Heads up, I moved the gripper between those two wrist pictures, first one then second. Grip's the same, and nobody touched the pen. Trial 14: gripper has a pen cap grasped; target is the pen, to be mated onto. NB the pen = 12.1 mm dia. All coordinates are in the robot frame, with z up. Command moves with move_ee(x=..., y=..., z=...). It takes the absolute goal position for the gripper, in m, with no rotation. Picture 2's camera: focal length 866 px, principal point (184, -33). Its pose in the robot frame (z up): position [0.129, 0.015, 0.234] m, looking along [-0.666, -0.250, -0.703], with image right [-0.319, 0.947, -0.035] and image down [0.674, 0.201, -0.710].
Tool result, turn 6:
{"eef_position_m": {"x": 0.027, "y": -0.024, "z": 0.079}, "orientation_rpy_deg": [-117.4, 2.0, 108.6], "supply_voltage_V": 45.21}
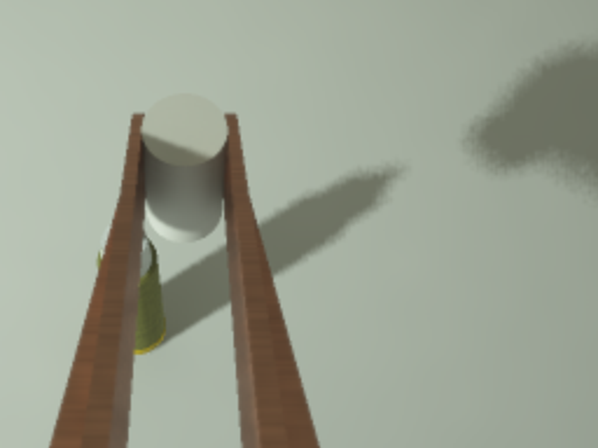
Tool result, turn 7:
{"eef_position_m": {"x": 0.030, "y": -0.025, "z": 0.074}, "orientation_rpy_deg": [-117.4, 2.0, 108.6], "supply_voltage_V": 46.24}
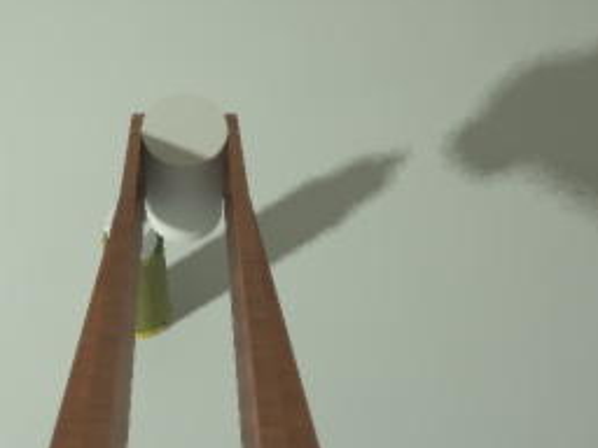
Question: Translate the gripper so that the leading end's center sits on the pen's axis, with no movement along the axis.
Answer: move_ee(x=0.031, y=-0.039, z=0.074)

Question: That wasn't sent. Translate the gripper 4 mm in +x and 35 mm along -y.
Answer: move_ee(x=0.034, y=-0.060, z=0.074)
